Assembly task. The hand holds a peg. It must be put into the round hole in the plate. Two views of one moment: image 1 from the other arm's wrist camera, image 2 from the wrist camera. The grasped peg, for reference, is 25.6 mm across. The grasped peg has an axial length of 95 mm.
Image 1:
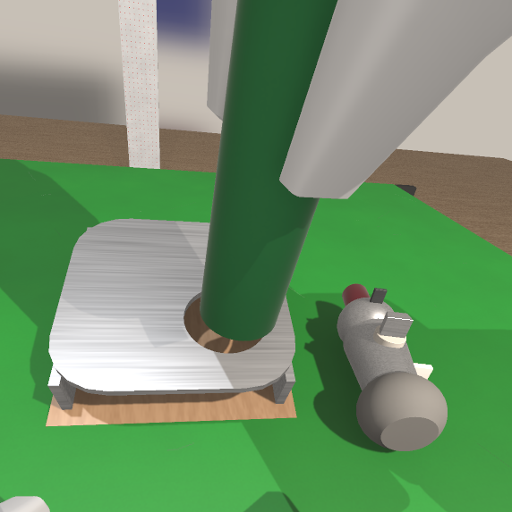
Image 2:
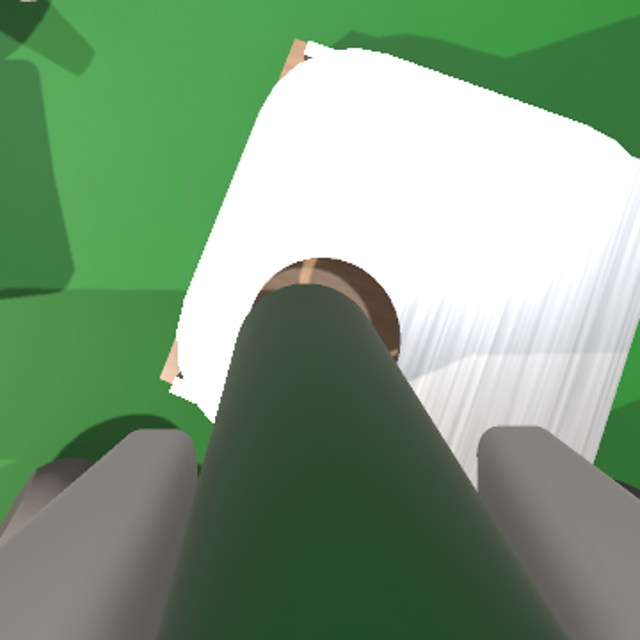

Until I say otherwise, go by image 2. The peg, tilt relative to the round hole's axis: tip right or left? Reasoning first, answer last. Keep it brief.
Tip at (306, 356)
50 mm back along its center line: (329, 506)
If it were straight, that would be at (291, 467)
The difference has a component of 36.9 px right
At about 10.4 px/mm, that's 36.9 / 10.4 = 3.5 mm
Its rear end leans asin(3.5 / 50) = 4° that way, so its tip points left
=> Left
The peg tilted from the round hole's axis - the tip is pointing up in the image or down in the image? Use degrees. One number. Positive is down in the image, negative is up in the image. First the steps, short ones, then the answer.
Tip at (306, 356)
50 mm back along its center line: (329, 506)
If it were straight, that would be at (291, 467)
The difference has a component of 39.2 px down in the image
At about 11.12 px/mm, that's 39.2 / 11.12 = 3.5 mm
Its rear end leans asin(3.5 / 50) = 4° that way, so its tip points up in the image
=> -4
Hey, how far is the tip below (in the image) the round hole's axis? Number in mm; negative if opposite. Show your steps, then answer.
Tip at (306, 356), round hole at (323, 335)
Gap along the axis ≈ 6.1 mm
Pushed straight in, it lands at (307, 350)
Its miss has a component of 14.4 px down in the image
Scale that way ≈ 5.6 px/mm
Offset = 14.4 / 5.6 = 2.6 mm
=> +2.6
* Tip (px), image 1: (238, 311)
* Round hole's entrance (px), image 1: (225, 318)
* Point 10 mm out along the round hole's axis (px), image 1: (229, 298)
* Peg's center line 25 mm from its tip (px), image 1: (253, 248)
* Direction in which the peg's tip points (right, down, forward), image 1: [-0.17, 0.68, 0.72]
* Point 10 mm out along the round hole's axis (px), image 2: (322, 346)
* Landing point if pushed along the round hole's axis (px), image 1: (236, 322)
